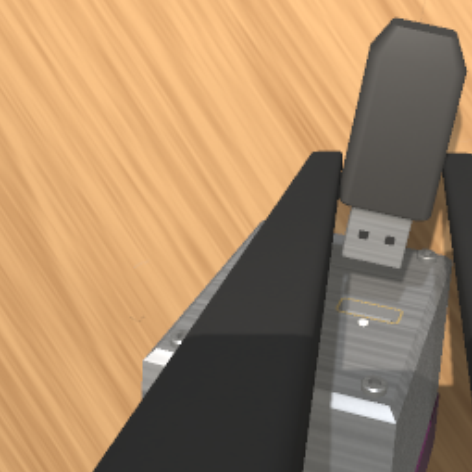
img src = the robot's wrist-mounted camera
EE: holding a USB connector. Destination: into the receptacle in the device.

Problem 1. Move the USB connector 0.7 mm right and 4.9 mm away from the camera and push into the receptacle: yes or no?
No. Tilt the USB connector's rear end 7° left, pivoting on its tip. Roll it 12° clockwise, as seen from its rear end. Then make that move, and slide it straight in.
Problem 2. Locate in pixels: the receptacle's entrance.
[369, 310]
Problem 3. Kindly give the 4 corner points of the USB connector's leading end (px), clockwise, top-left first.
[342, 246], [400, 258], [400, 269], [341, 256]
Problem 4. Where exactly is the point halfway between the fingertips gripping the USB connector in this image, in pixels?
[391, 160]
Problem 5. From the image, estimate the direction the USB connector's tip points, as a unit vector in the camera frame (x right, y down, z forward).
[-0.20, 0.95, 0.24]
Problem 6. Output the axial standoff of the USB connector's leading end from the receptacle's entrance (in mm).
14.4 mm
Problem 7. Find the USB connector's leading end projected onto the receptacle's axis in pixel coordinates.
[375, 247]
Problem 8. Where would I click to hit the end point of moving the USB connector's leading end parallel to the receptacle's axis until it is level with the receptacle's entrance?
[364, 322]
